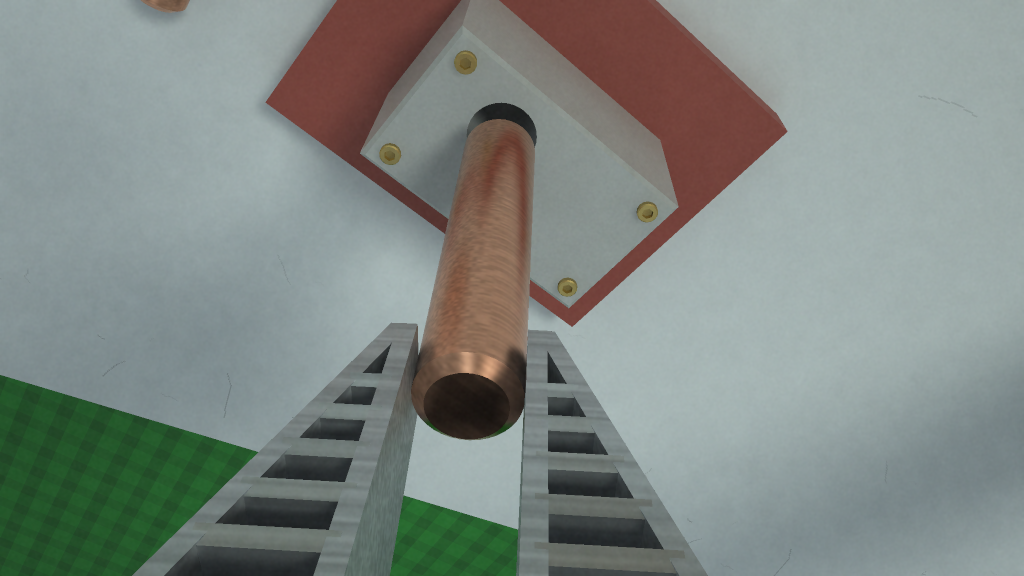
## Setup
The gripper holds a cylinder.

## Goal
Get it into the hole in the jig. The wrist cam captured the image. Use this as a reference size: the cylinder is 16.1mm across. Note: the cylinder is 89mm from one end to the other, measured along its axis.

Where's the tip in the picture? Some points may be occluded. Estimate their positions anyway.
(499, 149)

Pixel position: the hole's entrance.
(501, 136)

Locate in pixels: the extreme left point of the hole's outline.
(466, 131)

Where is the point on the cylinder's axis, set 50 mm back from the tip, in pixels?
(485, 261)

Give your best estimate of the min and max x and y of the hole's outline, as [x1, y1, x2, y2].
[466, 102, 536, 168]

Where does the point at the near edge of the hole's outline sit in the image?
(506, 103)

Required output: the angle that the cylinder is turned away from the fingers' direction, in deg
0 deg

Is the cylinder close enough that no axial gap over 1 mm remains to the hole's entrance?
No

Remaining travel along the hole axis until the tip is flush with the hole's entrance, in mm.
7.3 mm

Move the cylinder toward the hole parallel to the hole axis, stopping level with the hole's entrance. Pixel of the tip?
(501, 136)

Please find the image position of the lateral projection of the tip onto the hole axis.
(500, 149)

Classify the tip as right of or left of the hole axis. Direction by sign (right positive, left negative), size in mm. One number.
0.0

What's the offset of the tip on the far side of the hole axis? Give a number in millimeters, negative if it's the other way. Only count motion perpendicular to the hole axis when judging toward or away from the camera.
0.1

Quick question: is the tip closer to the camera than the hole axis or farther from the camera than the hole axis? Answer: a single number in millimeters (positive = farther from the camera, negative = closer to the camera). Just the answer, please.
0.1

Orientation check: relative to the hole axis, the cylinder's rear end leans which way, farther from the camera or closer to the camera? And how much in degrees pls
0 deg

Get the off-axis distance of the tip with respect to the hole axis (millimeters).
0.1 mm
